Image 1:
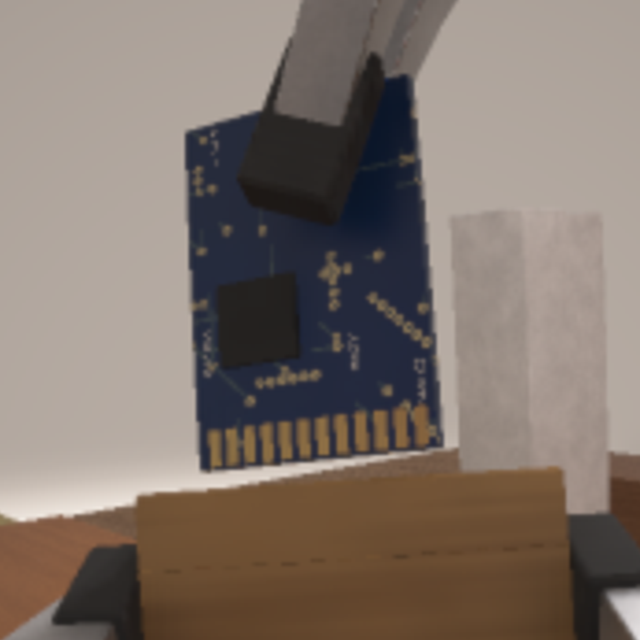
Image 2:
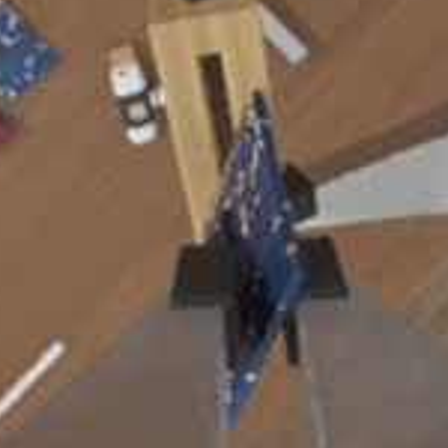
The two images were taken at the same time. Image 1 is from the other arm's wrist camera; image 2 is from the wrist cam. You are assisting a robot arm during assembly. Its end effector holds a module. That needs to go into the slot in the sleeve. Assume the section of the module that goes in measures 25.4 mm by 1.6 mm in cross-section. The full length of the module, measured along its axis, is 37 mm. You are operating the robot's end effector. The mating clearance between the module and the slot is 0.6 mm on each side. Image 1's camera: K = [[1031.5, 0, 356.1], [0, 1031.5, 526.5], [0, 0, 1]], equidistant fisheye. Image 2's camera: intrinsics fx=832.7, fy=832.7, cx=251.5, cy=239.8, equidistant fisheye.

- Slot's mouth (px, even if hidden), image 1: (349, 483)
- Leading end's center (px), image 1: (316, 461)
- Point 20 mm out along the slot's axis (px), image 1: (335, 279)
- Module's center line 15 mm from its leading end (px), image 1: (306, 307)
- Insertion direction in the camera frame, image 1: [0.07, 1.00, -0.01]
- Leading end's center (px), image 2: (230, 164)
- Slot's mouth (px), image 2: (225, 137)
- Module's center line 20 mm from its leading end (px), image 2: (244, 257)
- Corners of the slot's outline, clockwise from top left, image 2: (200, 58), (221, 54), (248, 207), (229, 210)
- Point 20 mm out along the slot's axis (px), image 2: (238, 227)
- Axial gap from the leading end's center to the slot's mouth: 2 mm
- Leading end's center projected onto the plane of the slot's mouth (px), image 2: (228, 154)
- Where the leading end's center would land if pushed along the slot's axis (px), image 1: (317, 485)
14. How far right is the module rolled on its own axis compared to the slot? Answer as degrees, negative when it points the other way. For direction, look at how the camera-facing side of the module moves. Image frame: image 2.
25
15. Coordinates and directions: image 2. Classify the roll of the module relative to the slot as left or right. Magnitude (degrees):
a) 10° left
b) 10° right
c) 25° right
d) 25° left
c
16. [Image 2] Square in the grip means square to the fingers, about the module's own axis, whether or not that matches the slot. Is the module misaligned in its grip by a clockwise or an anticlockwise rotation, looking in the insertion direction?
Clockwise
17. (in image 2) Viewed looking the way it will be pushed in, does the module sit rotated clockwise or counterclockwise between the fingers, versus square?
clockwise
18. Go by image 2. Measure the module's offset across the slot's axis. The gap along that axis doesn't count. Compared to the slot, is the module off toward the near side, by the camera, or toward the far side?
Toward the far side, 3 mm.
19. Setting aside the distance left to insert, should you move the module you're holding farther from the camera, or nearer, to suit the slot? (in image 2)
Nearer
